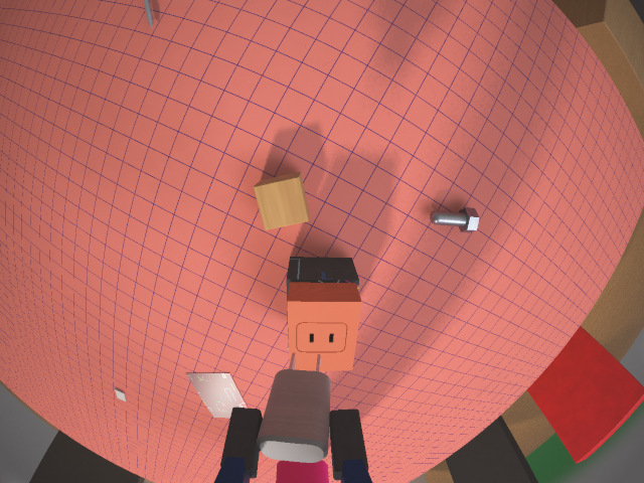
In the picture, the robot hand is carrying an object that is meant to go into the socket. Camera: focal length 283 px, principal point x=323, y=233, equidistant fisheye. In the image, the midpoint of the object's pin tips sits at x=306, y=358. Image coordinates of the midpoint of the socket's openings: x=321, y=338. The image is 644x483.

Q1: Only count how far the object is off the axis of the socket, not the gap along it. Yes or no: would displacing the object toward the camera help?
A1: No

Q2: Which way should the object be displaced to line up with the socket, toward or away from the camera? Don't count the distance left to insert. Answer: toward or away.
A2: away

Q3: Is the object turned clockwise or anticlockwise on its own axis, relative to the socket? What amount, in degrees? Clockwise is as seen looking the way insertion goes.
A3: 1° anticlockwise

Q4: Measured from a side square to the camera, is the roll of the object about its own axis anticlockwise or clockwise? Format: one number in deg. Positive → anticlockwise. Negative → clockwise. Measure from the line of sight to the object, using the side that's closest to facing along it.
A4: 7

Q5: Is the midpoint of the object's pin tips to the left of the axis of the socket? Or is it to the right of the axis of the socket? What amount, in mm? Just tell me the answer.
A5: 8.8 mm left

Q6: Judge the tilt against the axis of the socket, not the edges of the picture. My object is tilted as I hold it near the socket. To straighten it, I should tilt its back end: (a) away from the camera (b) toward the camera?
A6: a

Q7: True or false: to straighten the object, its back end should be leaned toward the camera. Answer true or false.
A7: false

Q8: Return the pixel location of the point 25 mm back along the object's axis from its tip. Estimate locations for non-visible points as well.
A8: x=301, y=392

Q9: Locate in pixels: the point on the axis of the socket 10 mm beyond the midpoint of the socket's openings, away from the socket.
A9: x=322, y=348

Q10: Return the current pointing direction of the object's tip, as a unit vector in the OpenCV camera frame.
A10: [0.04, -0.23, 0.97]

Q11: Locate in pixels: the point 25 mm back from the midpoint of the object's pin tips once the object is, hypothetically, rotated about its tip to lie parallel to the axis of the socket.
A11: x=306, y=395

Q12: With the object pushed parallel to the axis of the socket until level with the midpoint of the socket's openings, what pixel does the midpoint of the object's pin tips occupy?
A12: x=306, y=318
